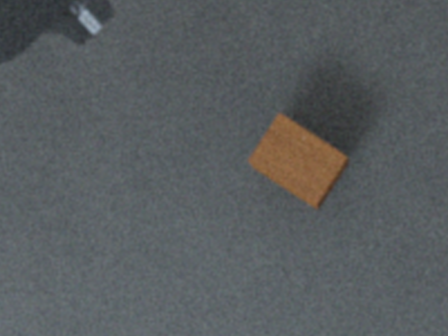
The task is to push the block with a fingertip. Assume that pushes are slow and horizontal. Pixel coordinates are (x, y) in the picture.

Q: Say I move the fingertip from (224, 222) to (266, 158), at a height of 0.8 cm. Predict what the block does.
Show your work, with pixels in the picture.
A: In the picture, it goes mostly up.
The center of mass is at (299, 162).
The push's line passes left of the center of mass.
Pushing up, left of the center of mass, turns it clockwise.
Answer: It slides, and turns clockwise by about 35° (seen from above).
